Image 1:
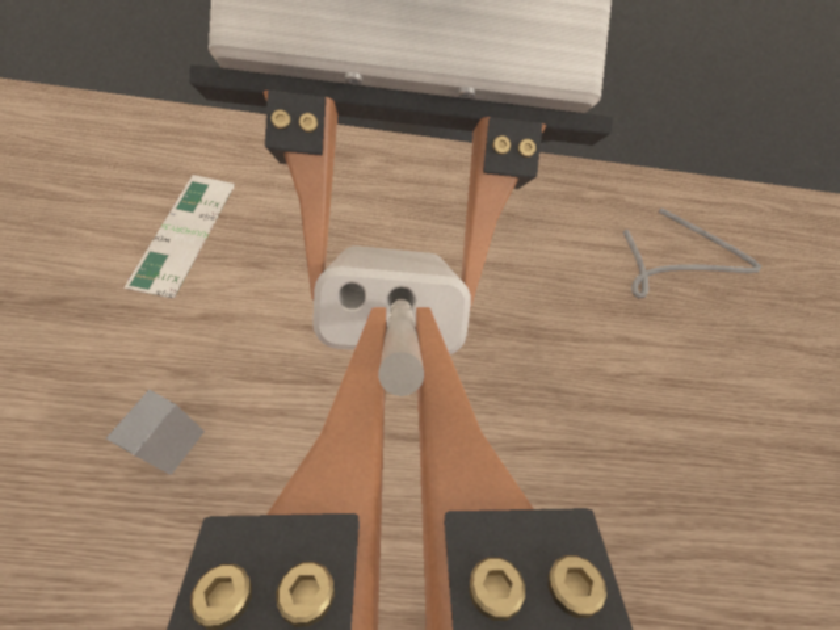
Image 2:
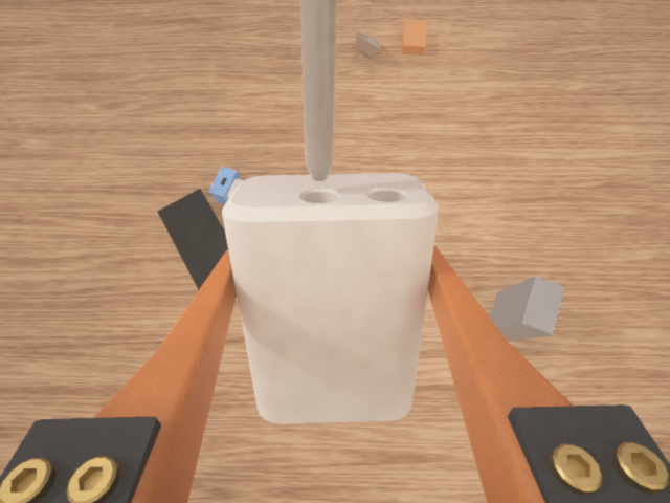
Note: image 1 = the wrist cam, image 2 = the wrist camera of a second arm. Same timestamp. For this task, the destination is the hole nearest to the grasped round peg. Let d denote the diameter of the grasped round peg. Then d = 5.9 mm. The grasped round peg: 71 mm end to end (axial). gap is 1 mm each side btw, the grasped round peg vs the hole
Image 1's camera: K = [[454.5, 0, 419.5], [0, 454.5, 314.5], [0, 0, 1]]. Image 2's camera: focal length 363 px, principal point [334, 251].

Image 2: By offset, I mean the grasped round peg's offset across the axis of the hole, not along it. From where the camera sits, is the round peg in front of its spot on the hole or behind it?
behind
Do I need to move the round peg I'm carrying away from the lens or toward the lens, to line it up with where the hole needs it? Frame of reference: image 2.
I need to move it toward the lens.
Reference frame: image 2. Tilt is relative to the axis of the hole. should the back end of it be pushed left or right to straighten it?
left
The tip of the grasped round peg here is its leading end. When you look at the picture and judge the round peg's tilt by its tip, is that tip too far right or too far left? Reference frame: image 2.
The tip is too far left.
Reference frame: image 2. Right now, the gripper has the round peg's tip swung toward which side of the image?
Left
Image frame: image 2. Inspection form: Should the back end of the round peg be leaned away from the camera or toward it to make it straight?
The back end should be leaned 6° away from the camera.
